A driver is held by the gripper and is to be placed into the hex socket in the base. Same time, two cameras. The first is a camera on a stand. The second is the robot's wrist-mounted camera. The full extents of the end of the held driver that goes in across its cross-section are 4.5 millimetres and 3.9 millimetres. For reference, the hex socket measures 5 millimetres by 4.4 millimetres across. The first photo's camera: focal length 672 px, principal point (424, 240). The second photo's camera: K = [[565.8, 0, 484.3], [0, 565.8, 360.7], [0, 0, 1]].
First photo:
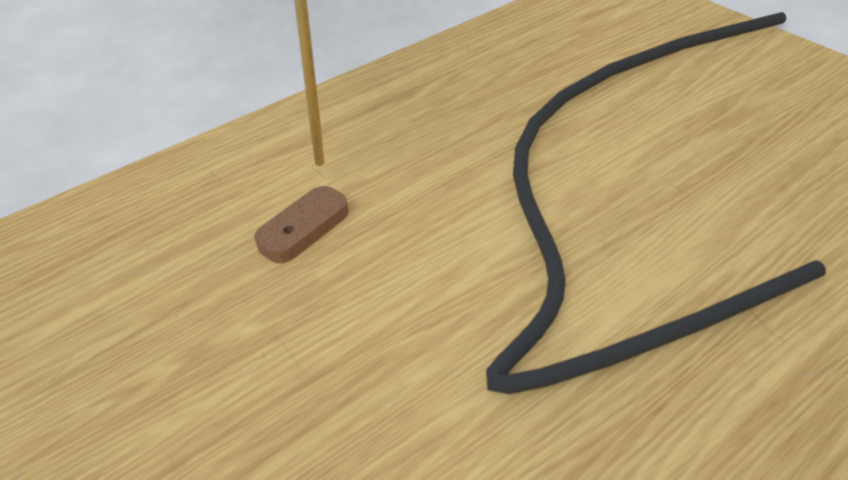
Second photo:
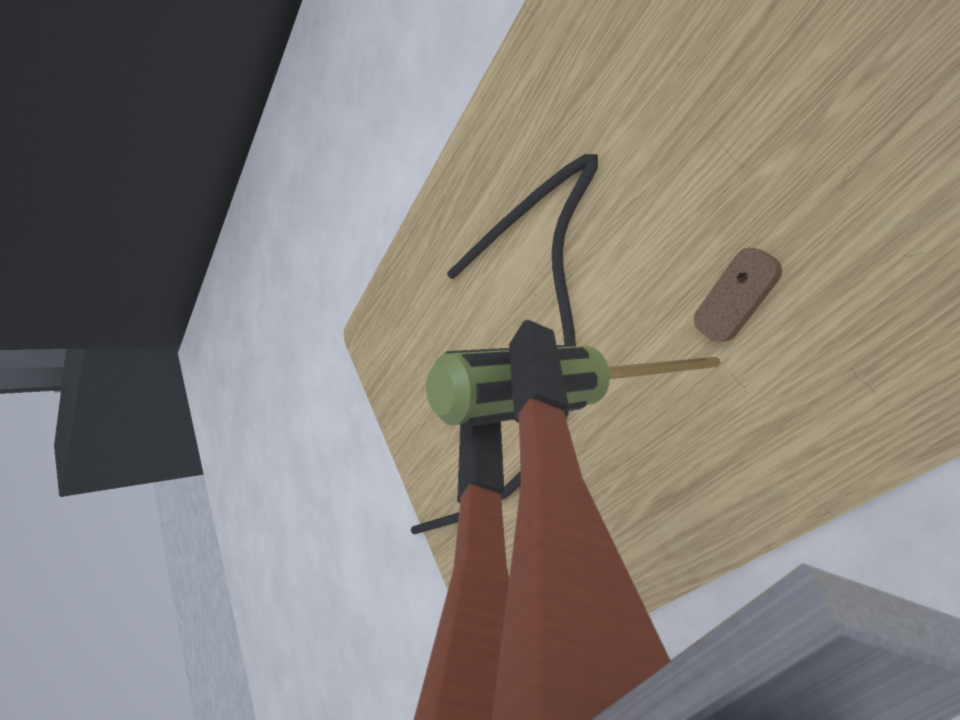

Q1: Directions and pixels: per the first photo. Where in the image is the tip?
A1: (319, 163)

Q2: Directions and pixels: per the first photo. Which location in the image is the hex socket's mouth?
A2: (288, 229)

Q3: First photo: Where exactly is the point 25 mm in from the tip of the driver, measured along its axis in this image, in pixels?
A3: (313, 113)

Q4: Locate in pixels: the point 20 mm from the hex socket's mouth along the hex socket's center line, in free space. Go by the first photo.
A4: (278, 191)

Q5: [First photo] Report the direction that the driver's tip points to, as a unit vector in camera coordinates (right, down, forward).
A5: [-0.01, 0.72, 0.70]

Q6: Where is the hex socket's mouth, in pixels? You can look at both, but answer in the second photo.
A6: (742, 277)

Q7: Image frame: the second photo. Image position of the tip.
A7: (716, 361)

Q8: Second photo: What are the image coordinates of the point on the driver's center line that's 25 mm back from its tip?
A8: (682, 365)

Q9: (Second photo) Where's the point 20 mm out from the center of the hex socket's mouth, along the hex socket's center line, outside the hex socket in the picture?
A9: (719, 274)

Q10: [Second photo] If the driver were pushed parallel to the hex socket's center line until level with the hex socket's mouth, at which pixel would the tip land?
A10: (722, 361)

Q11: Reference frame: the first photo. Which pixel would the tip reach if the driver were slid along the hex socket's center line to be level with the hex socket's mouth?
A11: (321, 173)

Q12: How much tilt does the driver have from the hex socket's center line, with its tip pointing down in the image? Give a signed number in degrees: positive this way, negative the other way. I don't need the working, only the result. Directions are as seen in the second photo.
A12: -1

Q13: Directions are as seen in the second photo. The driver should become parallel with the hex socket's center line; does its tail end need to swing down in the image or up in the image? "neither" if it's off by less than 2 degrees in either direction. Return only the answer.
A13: neither

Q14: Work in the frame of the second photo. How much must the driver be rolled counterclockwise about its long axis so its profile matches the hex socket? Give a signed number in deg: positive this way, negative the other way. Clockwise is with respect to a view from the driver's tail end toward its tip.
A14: 4

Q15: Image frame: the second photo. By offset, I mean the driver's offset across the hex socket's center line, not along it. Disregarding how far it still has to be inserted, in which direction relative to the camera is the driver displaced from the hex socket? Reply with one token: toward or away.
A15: away

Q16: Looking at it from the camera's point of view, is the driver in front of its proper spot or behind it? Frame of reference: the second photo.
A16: behind

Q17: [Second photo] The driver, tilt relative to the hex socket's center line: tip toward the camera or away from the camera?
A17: Toward

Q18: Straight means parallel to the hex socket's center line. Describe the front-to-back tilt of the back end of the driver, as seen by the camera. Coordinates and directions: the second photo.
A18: Leaning away from the camera

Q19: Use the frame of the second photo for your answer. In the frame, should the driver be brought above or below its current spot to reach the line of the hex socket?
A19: Above

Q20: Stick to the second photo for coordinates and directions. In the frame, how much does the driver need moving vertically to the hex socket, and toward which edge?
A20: 34.9 mm, toward the top edge

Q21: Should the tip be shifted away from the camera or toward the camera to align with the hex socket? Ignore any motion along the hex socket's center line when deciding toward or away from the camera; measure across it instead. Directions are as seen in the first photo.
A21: Toward

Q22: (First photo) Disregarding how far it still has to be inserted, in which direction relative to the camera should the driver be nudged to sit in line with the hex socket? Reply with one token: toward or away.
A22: toward
